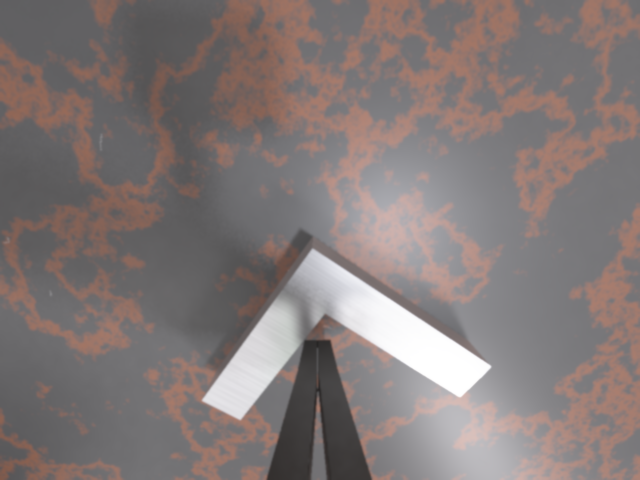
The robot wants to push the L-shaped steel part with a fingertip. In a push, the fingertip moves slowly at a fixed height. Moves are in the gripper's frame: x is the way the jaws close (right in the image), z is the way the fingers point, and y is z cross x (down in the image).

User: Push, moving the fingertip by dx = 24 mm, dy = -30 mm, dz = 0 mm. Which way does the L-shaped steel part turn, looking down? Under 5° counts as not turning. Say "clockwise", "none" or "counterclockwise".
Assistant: none

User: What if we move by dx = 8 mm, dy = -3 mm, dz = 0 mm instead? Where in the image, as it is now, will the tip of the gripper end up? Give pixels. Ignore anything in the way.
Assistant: (333, 345)

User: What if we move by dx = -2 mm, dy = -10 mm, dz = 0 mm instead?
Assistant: (313, 332)
